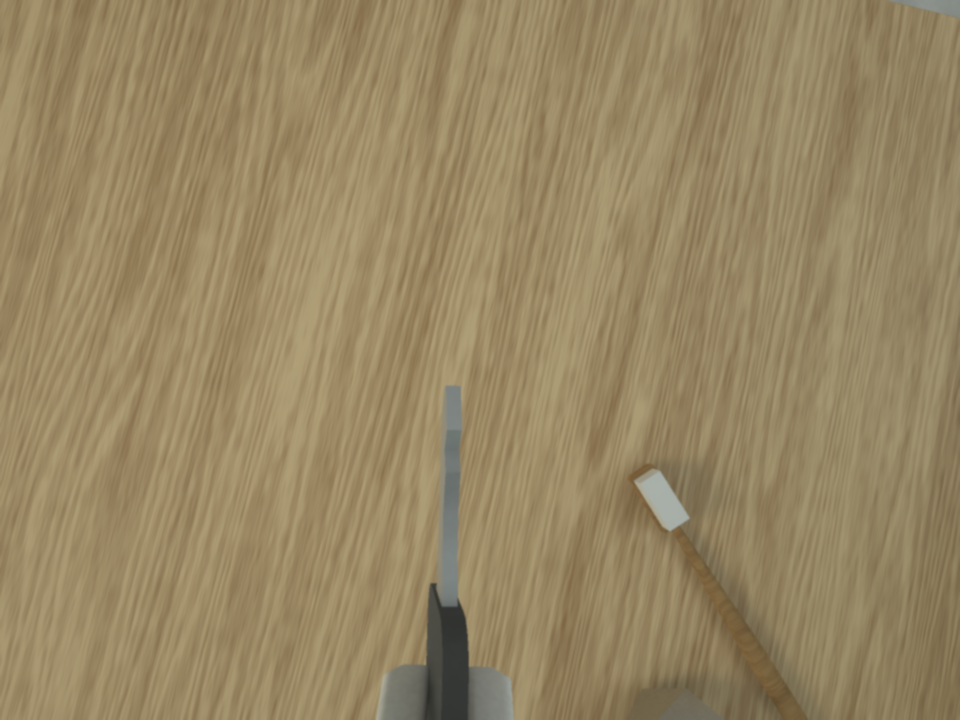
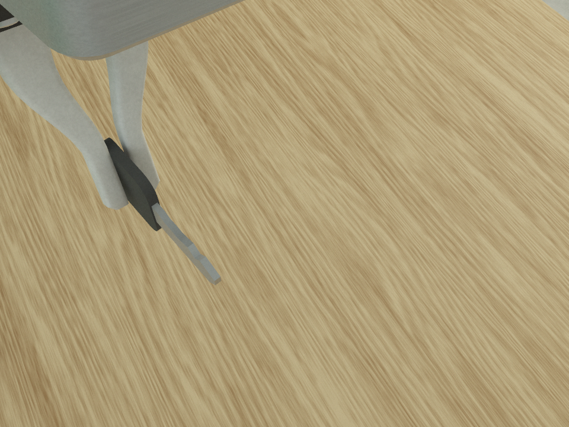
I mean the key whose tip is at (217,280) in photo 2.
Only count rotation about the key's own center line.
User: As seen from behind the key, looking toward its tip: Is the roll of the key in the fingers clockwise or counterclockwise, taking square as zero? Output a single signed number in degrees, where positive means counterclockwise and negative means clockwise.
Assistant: -6

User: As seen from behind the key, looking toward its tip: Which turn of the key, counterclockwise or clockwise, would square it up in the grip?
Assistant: counterclockwise

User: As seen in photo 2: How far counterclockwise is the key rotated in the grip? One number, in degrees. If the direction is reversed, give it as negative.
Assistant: 6
